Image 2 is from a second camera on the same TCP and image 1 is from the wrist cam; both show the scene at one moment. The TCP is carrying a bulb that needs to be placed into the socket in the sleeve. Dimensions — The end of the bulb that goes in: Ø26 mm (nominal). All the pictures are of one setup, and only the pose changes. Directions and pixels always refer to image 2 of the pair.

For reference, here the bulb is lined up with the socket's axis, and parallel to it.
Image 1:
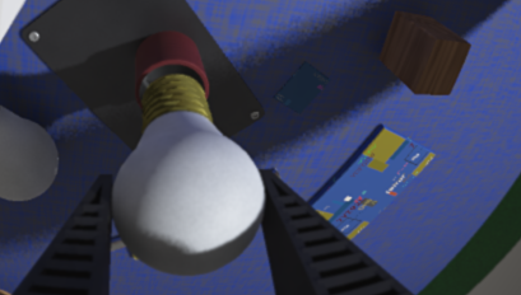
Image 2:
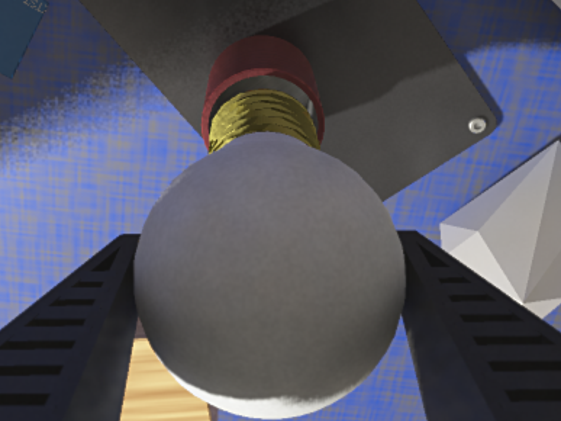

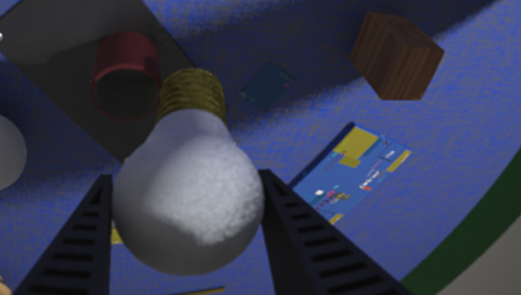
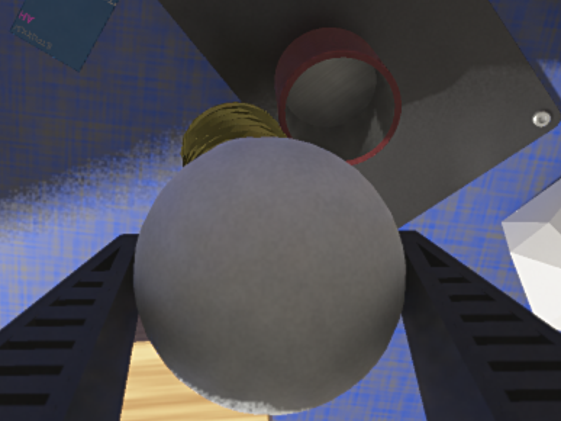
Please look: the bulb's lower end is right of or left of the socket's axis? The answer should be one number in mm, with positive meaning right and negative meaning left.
-27.2
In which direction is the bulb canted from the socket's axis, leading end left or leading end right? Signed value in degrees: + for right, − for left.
-8
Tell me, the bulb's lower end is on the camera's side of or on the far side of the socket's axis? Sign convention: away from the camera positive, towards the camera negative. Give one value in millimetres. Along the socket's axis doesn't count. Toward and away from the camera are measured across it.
+3.2

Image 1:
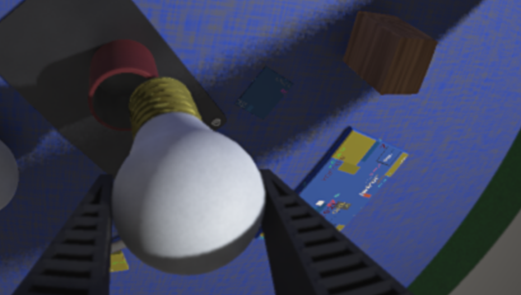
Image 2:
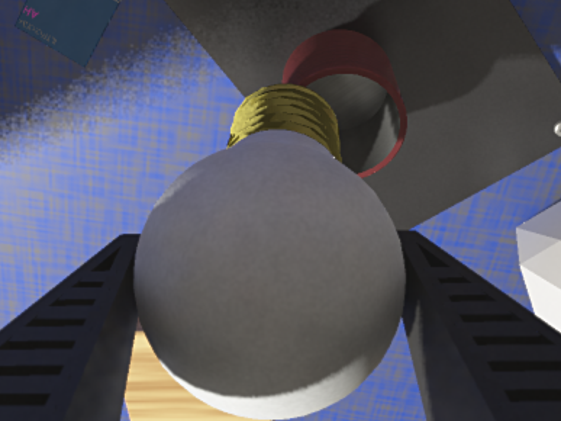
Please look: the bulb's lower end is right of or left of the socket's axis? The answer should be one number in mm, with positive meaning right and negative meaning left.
-13.5
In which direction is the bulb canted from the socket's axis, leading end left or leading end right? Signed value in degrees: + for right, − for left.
+1
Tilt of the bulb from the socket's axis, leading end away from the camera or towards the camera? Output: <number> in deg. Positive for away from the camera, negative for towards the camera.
0

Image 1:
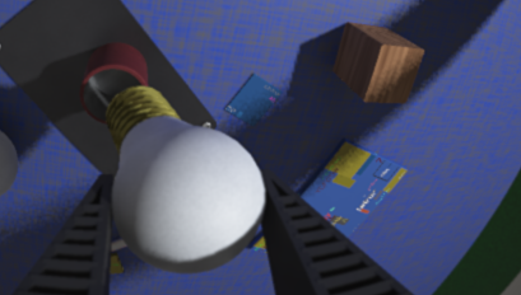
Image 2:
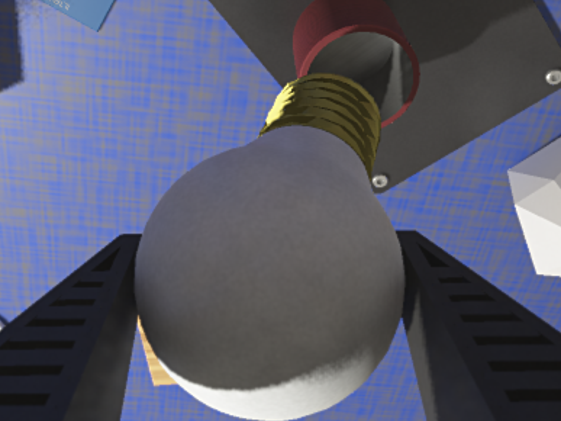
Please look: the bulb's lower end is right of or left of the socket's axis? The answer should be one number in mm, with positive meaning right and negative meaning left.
-9.7
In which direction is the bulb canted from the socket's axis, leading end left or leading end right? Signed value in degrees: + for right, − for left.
+16

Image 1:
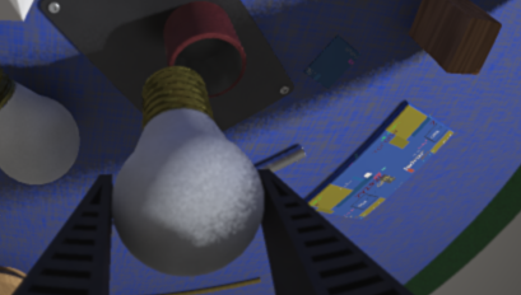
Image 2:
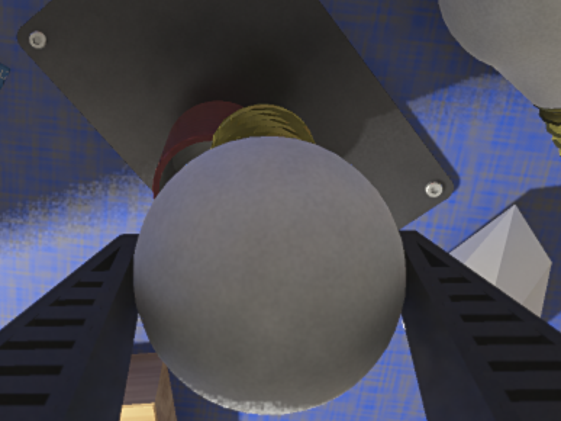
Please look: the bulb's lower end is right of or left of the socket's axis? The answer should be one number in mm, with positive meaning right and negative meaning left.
+11.8
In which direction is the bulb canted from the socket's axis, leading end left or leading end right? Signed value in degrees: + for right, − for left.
0
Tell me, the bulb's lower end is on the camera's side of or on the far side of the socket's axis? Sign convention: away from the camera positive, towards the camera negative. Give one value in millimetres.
-11.6
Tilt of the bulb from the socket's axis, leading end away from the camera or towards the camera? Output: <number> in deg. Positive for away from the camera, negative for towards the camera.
0
